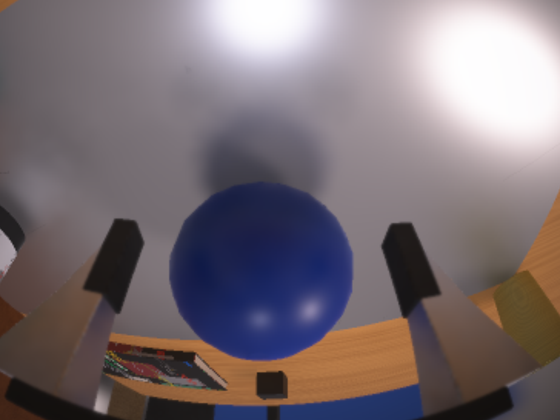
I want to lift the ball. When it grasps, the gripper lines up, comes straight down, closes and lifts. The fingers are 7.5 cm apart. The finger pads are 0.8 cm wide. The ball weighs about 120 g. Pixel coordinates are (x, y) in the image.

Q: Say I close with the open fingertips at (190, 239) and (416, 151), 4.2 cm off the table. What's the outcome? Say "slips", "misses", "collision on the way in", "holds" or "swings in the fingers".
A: collision on the way in
